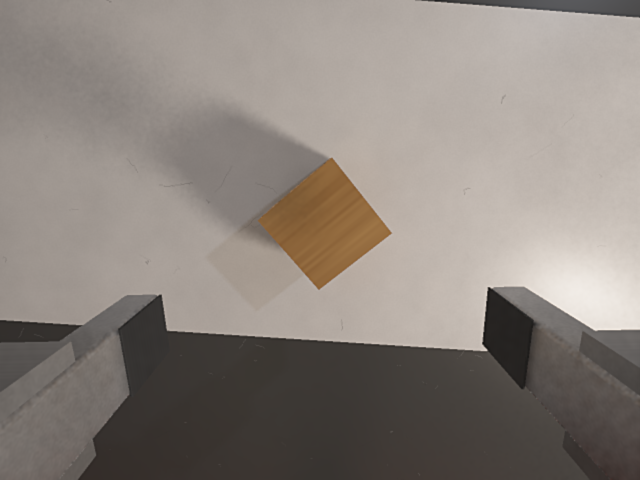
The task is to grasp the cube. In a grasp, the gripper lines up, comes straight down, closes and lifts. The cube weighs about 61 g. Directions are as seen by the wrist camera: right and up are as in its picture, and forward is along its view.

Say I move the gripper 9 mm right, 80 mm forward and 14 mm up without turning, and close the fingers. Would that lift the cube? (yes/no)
no

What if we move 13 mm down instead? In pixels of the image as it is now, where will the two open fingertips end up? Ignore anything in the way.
(166, 360) and (484, 354)
